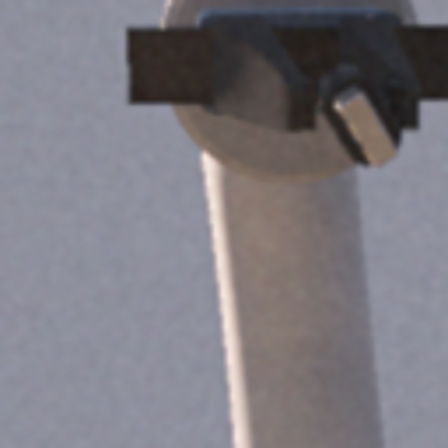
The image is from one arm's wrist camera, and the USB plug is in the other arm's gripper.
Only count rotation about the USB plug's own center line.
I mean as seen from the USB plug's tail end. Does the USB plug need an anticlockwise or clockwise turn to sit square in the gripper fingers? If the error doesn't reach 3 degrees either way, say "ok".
Anticlockwise

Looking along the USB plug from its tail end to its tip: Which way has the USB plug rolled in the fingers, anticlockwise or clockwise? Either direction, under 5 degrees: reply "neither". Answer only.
Clockwise

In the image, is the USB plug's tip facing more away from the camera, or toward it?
Toward
